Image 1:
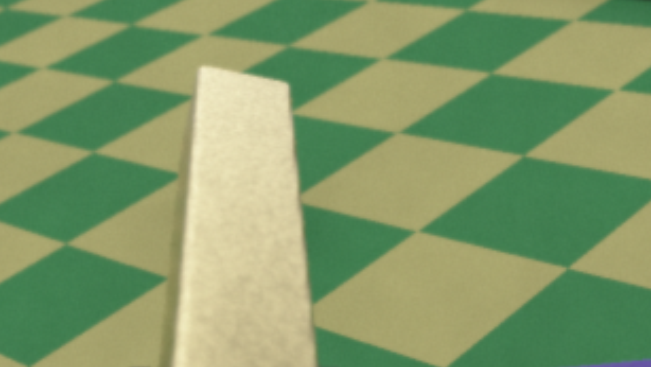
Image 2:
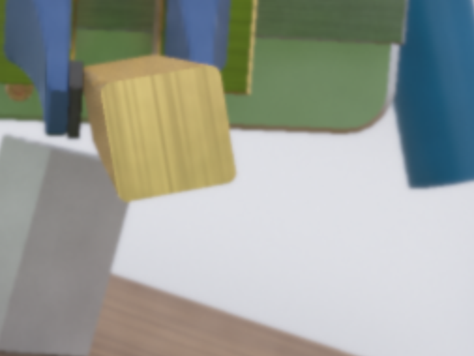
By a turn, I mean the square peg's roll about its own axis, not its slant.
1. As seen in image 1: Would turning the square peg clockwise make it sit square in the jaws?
No

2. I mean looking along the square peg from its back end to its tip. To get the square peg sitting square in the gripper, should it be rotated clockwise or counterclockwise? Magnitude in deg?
Counterclockwise, 12.4°

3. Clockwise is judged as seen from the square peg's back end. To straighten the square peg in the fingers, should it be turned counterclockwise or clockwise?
Counterclockwise
